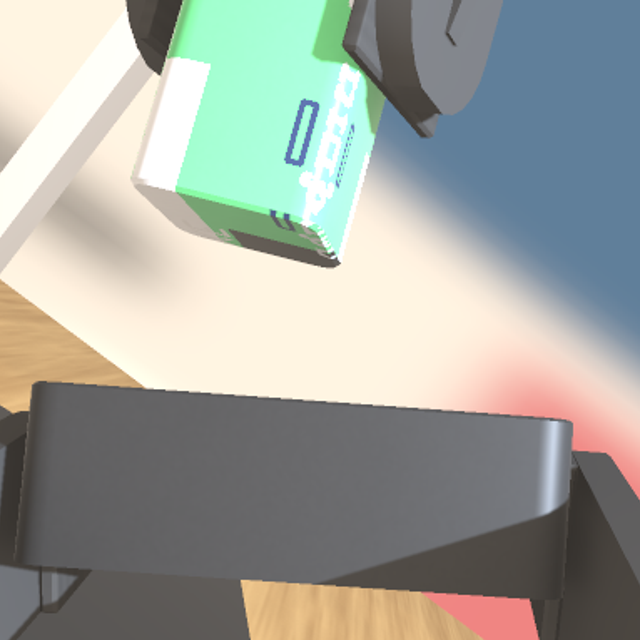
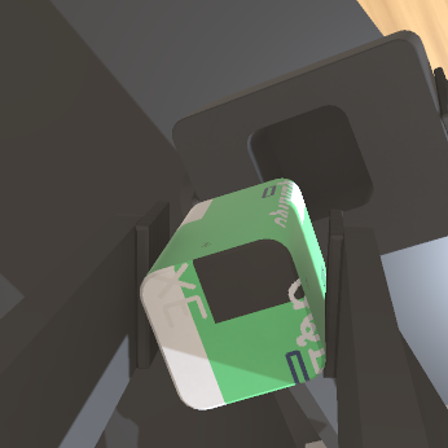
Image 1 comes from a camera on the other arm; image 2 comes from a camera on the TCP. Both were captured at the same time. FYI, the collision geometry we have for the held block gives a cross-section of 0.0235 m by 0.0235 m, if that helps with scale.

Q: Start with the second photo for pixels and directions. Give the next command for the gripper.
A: Tilt the held block's tail end 9.6° left and 4.3° down in the image, pivoting on its tip. Twist it 3.5° counterclockwise, as seen from its tail end. Shift the held block 7 mm right and 10 mm up in the image. Then slide it straight in.
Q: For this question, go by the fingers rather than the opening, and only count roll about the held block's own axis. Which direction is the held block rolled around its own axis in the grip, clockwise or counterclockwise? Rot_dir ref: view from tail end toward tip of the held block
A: Counterclockwise
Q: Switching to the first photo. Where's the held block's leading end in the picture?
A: (241, 229)
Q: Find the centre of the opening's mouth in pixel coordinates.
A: (311, 412)
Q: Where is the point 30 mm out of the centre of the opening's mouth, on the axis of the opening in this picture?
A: (329, 188)
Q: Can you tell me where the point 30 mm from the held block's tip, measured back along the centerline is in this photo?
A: (304, 7)
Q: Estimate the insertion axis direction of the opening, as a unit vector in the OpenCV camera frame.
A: [-0.07, 0.99, -0.07]
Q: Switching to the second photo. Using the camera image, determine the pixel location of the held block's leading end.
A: (257, 244)
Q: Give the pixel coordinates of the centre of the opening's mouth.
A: (310, 167)
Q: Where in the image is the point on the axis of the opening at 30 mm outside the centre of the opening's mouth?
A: (279, 212)
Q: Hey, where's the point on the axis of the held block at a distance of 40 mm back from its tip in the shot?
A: (233, 326)
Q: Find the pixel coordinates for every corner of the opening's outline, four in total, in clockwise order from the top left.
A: (241, 135), (340, 99), (379, 200), (281, 231)
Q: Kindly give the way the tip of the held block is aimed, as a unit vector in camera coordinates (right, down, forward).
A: [0.02, -0.23, 0.97]
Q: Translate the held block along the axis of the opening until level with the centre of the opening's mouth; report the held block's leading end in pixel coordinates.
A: (281, 208)
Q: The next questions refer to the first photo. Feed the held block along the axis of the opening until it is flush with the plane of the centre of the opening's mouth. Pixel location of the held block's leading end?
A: (226, 403)
